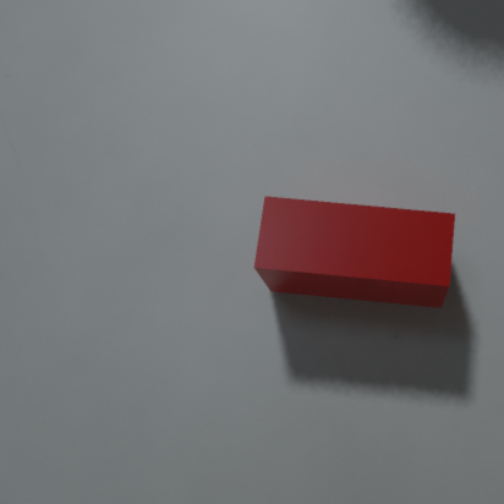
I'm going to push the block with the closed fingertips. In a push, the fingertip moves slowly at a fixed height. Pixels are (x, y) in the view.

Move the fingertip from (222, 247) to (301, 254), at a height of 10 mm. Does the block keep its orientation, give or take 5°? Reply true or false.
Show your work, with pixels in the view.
In the view, it goes mostly right.
The center of mass is at (357, 254). Projected to the push's height, it's at (358, 259).
The push's line passes through the center of mass.
Pushing right, through the center of mass, slides it with almost no turn.
Answer: true
